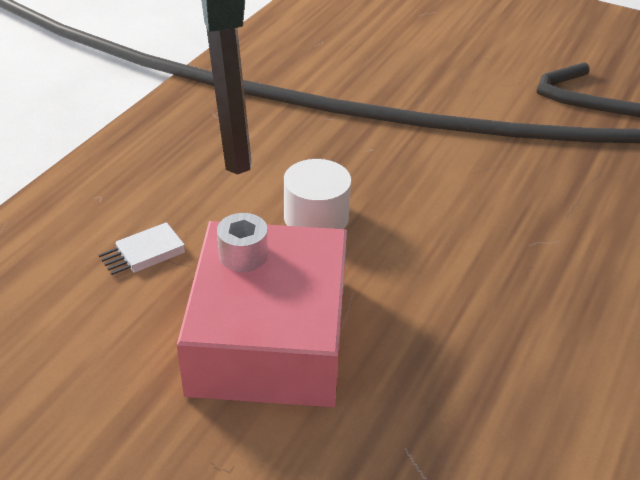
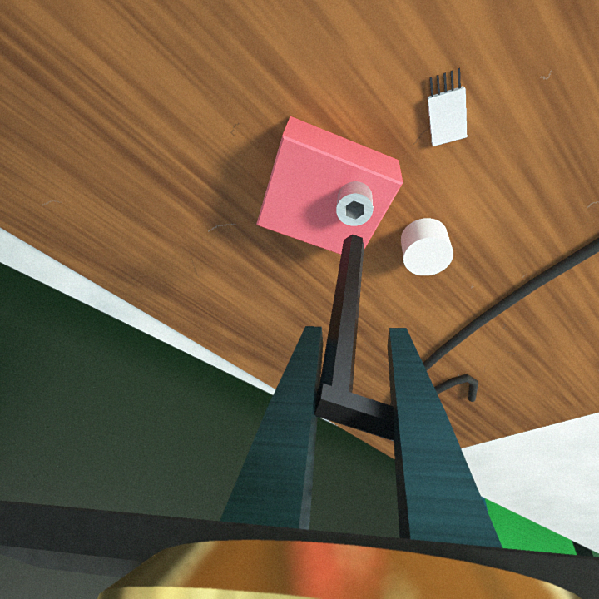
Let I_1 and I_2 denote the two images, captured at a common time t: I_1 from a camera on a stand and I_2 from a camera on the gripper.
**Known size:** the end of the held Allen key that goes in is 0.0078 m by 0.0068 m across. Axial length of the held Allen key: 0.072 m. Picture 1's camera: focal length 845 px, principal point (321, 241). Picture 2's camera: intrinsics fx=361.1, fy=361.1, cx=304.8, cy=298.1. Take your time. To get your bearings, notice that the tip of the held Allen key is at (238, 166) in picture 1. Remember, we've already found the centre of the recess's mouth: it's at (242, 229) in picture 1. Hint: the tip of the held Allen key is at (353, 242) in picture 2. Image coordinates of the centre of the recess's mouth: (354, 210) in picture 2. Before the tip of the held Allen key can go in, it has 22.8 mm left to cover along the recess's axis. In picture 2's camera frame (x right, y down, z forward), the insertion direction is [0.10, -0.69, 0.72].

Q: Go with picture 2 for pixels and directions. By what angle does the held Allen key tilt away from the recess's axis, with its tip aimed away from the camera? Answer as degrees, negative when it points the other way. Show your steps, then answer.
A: Tip at (353, 242)
50 mm back along its center line: (341, 345)
If it were straight, that would be at (352, 354)
The difference has a component of 8.2 px closer to the camera
At about 2.44 px/mm, that's 8.2 / 2.44 = 3.4 mm
Its rear end leans asin(3.4 / 50) = 4° that way, so its tip points farther from the camera
=> 4

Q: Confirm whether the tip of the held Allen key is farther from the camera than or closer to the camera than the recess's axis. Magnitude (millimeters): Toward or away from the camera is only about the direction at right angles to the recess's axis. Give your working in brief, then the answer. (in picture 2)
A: Picture 2: tip at (353, 242), recess at (354, 210)
Picture 1: tip at (238, 166), recess at (242, 229)
Let g be the gap along the axis, d the offset away from picture 2's camera, and s the offset to the right in picture 2
s ≈ -0.1 mm
In picture 2 it looks 11.4 mm out along the axis: 0.5 g + 0.87 d = 11.4
In picture 1 it looks 17.1 mm out along the axis: 0.76 g + 0.16 d + 0.64 s = 17.1
Solving: g = 22.6 mm, d = 0.1 mm
=> Farther, 0.1 mm

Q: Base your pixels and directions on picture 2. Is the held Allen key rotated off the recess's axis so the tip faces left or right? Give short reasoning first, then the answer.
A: Tip at (353, 242)
50 mm back along its center line: (341, 345)
If it were straight, that would be at (352, 354)
The difference has a component of 11.2 px left
At about 3.92 px/mm, that's 11.2 / 3.92 = 2.9 mm
Its rear end leans asin(2.9 / 50) = 3° that way, so its tip points right
=> Right
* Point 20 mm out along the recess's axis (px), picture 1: (239, 174)
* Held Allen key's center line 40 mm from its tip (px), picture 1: (223, 40)
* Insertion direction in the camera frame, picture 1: [-0.02, 0.74, 0.67]
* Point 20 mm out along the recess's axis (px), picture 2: (354, 238)
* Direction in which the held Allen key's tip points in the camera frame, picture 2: [0.17, -0.64, 0.75]
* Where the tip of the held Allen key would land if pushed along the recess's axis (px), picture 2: (354, 210)
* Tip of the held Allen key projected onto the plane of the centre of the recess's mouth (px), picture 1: (242, 229)
